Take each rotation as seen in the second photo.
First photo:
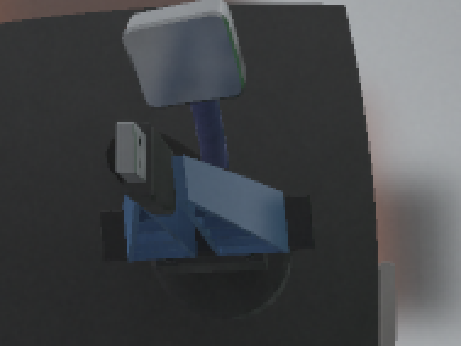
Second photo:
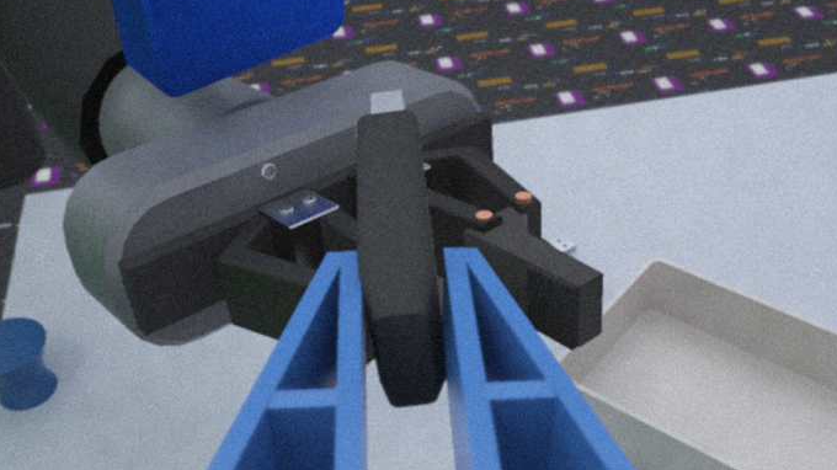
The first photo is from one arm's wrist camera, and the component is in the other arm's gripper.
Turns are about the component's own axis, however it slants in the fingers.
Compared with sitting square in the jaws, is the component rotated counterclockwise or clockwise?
counterclockwise
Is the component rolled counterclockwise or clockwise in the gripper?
counterclockwise
